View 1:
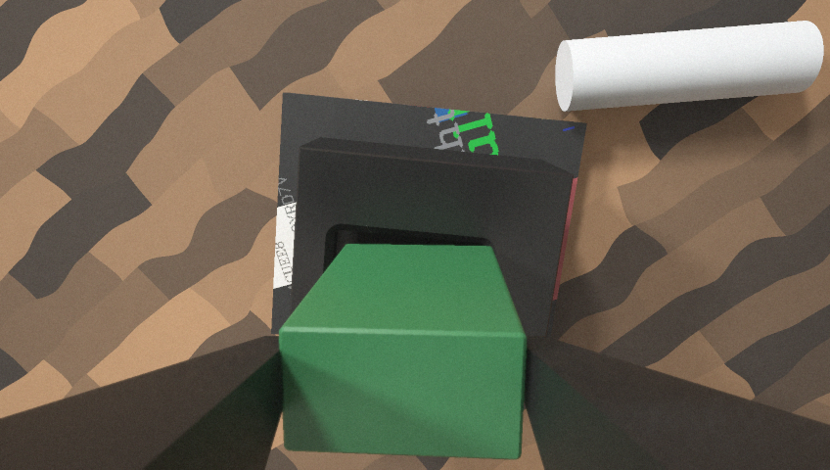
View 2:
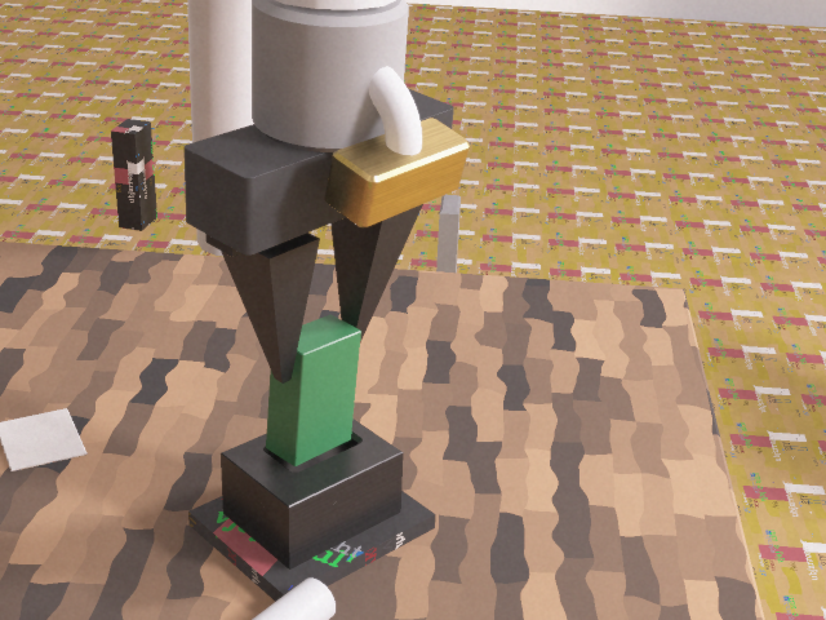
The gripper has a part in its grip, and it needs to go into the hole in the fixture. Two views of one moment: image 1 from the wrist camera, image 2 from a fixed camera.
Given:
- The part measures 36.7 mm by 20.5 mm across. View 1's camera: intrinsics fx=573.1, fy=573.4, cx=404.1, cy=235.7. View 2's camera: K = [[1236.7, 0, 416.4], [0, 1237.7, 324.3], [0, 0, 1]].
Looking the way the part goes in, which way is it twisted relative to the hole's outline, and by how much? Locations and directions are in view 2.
Counterclockwise, 6°
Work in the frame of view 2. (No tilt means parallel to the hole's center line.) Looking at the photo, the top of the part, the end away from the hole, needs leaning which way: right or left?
left
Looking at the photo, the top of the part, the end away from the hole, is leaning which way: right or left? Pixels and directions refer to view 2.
right
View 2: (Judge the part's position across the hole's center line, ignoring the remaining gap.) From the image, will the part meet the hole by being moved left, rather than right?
No
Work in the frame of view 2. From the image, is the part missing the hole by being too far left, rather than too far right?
Yes
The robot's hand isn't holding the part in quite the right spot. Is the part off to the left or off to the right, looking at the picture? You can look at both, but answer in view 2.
It's off to the left.
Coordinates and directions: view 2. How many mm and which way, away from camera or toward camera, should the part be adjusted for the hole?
2 mm away from the camera.
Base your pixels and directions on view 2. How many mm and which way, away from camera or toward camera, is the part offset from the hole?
2 mm toward the camera.
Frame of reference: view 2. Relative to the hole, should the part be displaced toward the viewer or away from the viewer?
Away from the viewer
